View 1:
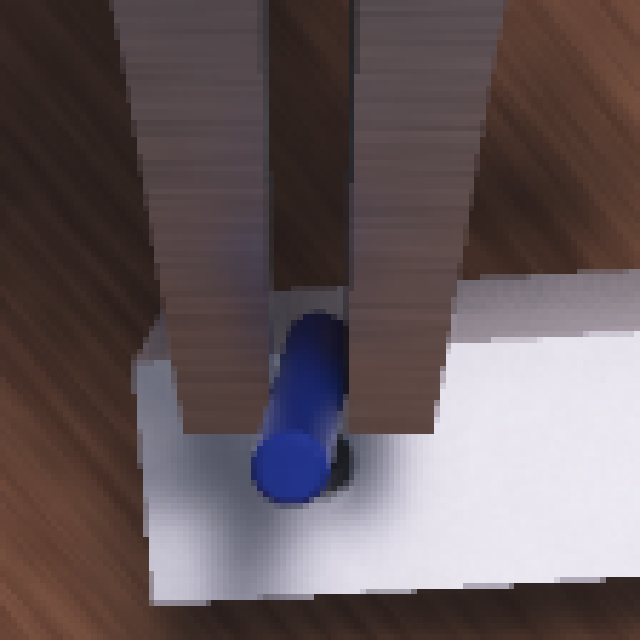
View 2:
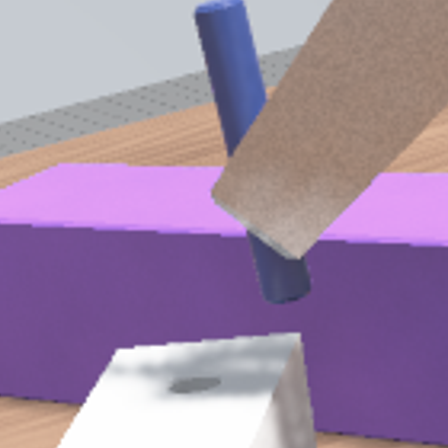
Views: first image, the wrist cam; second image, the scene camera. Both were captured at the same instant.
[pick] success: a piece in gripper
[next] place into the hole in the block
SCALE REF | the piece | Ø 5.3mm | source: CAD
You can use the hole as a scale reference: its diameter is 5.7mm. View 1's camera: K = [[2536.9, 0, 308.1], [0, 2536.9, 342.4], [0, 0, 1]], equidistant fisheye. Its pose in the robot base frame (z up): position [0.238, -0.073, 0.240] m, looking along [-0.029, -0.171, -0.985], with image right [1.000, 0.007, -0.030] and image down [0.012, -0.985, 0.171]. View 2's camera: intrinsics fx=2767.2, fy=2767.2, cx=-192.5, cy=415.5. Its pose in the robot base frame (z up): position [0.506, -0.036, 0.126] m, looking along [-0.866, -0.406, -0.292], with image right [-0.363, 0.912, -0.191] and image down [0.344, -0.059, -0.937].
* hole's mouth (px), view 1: [318, 463]
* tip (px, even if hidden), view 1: [319, 343]
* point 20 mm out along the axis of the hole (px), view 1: [311, 521]
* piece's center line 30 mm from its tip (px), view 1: [292, 462]
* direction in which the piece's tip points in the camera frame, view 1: [0.07, -0.27, 0.96]
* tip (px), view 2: [288, 297]
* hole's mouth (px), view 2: [194, 383]
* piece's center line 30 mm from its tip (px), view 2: [221, 19]
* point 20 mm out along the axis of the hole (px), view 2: [165, 204]
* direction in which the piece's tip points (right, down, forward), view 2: [0.27, 0.94, 0.22]
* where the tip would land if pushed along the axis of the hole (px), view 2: [300, 376]
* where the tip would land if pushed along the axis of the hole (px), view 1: [322, 324]
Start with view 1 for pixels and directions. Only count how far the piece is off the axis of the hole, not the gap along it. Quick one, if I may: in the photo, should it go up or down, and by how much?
Down, 12 mm
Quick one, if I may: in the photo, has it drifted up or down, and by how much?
Up, 12 mm
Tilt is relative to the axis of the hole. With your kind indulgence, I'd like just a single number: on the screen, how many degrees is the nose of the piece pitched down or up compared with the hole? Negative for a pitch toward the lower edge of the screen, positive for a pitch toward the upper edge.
+6°
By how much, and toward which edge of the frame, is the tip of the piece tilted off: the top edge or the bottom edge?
6° toward the top edge
